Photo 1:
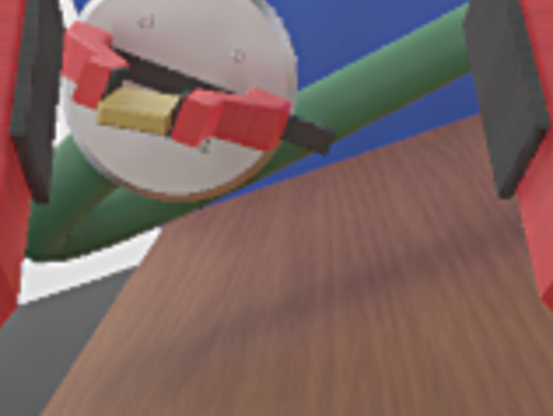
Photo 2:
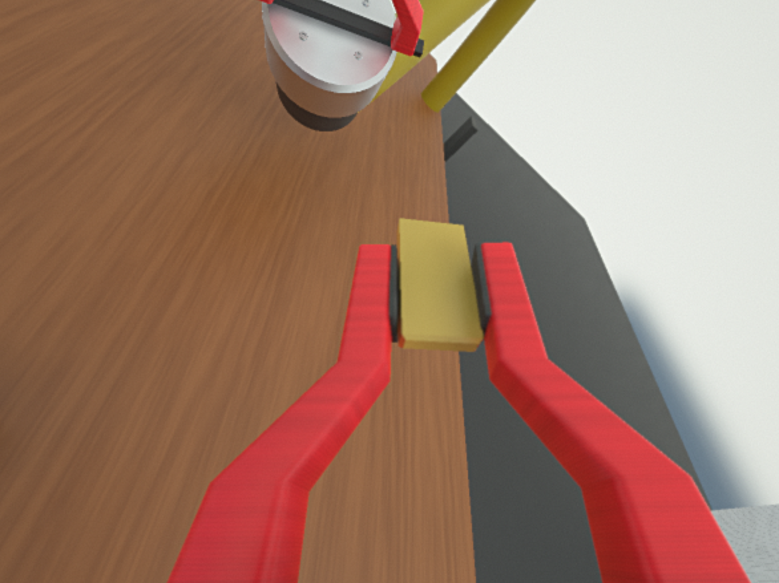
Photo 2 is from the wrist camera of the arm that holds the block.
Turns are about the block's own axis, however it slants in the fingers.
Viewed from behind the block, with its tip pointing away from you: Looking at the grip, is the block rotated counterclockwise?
no
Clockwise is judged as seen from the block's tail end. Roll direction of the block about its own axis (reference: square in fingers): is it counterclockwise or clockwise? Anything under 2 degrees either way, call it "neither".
clockwise
